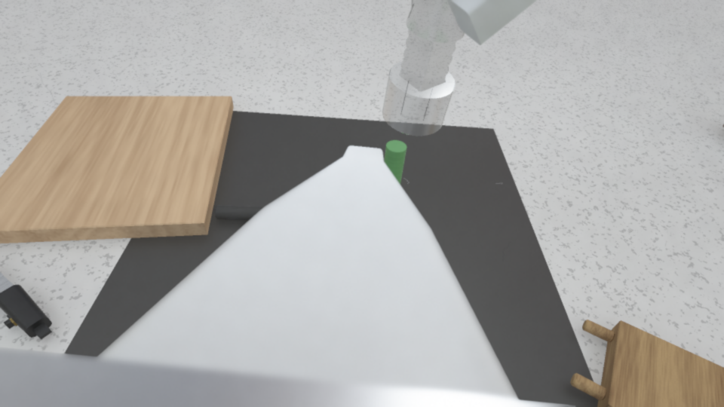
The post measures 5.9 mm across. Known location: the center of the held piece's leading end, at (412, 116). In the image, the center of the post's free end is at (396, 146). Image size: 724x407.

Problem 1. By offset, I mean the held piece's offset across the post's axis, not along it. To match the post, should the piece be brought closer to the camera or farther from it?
Farther
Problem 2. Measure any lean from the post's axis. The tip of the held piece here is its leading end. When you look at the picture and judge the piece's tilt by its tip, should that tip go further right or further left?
The tip should go further right.
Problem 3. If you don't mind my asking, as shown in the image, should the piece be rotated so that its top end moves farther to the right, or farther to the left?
Its top end should move 4° farther to the left.
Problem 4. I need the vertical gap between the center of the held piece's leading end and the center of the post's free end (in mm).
10.7
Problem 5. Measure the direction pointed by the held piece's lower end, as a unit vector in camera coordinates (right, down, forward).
[-0.11, 0.64, 0.76]
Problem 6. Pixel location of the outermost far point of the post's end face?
(397, 140)
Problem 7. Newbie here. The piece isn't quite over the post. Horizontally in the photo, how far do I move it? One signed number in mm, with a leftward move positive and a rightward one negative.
+3.0 mm
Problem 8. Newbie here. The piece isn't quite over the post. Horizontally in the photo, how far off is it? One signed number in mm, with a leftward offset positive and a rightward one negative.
-3.0 mm
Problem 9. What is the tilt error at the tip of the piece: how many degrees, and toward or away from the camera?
6° away from the camera
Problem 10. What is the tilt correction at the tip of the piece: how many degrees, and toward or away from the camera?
6° toward the camera
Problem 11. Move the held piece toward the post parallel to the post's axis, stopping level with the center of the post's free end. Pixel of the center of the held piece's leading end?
(406, 149)
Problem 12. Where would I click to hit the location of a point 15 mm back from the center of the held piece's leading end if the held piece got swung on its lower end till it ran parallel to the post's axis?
(421, 61)
